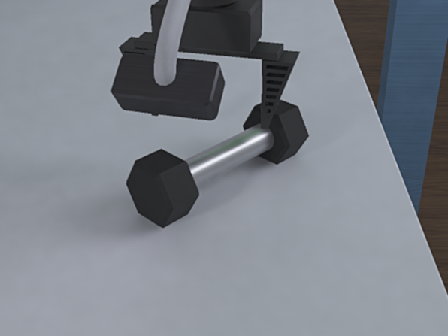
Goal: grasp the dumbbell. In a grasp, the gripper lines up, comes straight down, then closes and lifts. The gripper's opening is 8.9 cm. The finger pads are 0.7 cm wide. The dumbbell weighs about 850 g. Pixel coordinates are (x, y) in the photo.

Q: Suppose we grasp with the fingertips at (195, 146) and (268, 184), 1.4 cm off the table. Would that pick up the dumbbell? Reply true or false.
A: true
